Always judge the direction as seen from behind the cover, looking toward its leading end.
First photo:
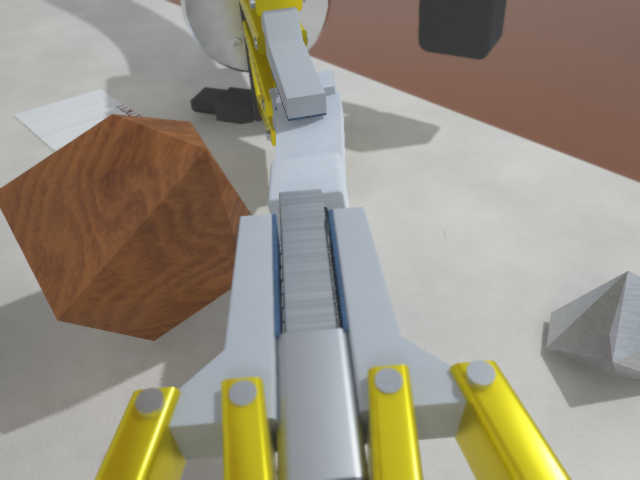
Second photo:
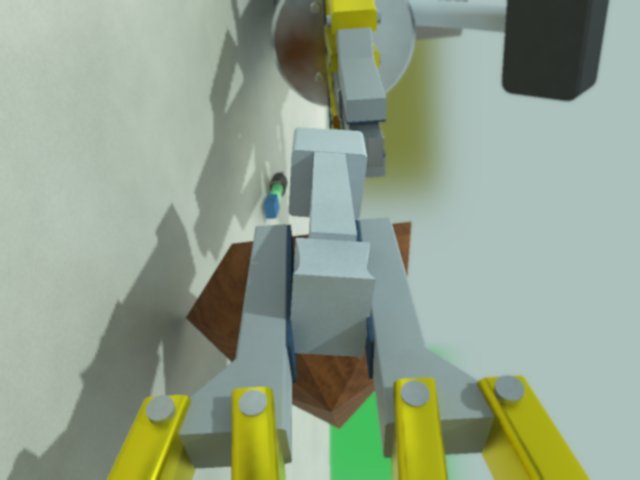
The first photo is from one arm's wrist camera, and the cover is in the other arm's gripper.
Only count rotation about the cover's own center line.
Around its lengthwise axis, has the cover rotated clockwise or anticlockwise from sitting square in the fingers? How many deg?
8° clockwise
